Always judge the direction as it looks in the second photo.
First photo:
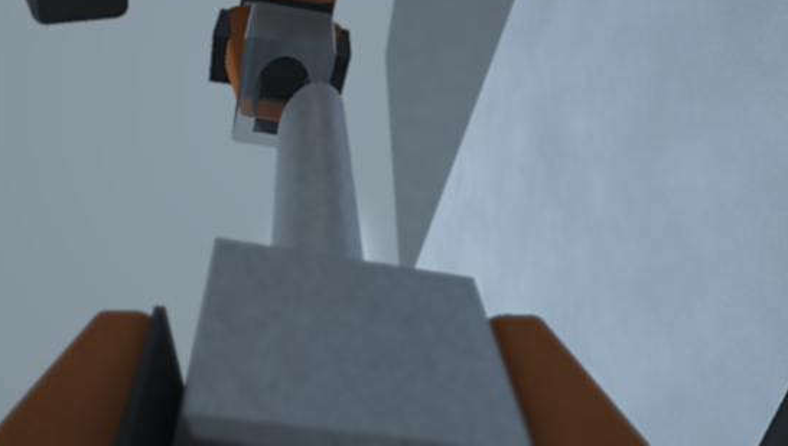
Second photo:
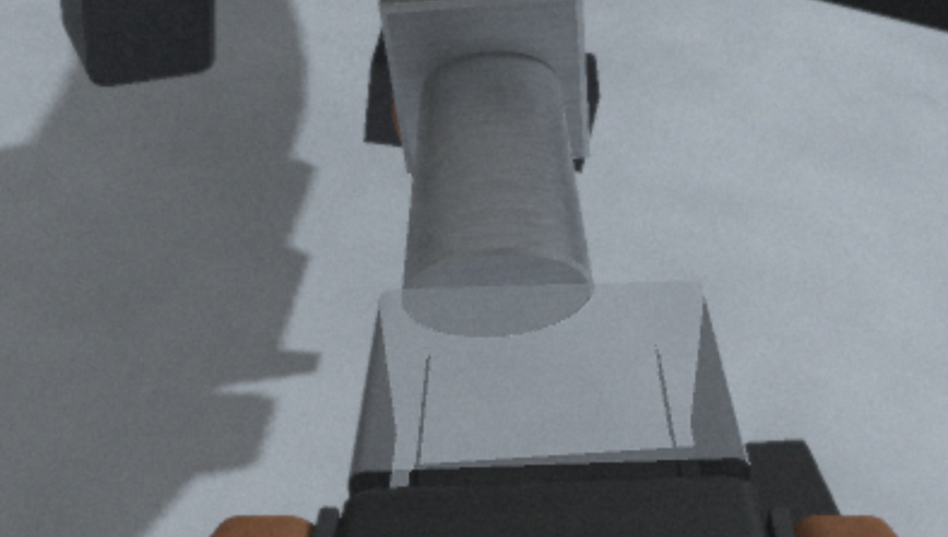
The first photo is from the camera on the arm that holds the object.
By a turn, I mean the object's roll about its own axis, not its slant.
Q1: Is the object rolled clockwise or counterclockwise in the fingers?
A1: Counterclockwise
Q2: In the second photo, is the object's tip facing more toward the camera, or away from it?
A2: Toward
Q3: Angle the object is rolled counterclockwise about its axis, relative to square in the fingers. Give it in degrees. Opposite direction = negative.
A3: 14
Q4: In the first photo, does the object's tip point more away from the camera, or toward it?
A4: Away
